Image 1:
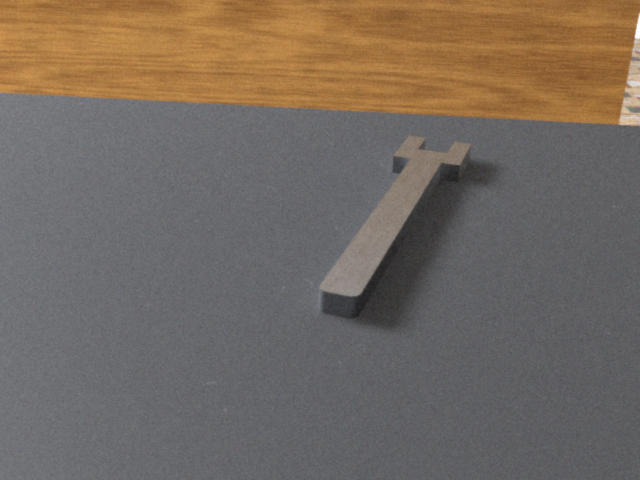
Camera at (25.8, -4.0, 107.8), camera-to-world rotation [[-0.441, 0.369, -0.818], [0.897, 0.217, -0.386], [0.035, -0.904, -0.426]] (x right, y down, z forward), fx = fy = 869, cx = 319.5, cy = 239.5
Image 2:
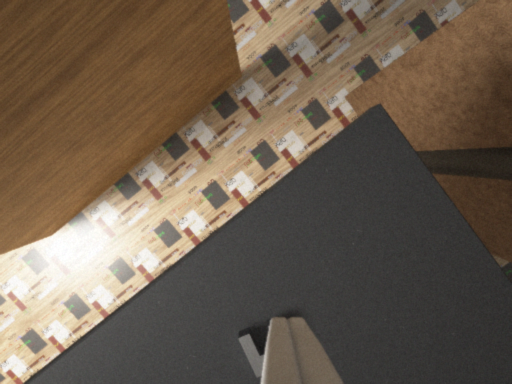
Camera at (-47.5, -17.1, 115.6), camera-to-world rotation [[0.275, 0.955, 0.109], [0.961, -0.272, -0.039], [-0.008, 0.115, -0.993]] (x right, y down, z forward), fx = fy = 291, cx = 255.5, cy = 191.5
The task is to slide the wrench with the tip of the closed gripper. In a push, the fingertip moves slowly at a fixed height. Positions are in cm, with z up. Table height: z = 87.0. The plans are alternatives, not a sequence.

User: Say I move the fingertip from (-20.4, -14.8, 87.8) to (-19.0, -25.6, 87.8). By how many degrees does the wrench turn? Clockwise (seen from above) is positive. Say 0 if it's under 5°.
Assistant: 27

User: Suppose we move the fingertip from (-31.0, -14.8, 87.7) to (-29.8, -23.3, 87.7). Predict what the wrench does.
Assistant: It slides, and turns counterclockwise by about 15° (seen from above).

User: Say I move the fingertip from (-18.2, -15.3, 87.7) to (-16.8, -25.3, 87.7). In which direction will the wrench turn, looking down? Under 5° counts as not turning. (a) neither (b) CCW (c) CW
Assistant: c

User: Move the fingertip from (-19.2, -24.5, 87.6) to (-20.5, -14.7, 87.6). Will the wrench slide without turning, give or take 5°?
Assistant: No

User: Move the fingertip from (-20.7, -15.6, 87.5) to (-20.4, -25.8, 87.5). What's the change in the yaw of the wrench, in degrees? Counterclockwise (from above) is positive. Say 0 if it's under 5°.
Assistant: 22

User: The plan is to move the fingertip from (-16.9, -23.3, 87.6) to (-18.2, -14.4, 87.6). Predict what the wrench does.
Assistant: It slides, and turns counterclockwise by about 35° (seen from above).

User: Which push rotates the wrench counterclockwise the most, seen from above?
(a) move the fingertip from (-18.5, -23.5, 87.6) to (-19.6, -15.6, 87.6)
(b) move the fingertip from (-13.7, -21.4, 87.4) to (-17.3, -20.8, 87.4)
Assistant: (a)

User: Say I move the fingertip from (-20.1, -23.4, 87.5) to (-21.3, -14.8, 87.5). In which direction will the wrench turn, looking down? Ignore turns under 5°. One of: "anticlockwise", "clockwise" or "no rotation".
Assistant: clockwise

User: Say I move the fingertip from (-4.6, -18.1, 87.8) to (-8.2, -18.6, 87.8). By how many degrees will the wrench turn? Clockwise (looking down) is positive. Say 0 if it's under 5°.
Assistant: 0

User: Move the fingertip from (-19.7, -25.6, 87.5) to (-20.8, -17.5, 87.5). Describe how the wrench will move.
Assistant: It slides, and turns clockwise by about 20° (seen from above).

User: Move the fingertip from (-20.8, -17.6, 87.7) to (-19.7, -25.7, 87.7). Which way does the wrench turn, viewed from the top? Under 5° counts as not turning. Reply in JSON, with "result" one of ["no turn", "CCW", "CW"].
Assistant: {"result": "CCW"}
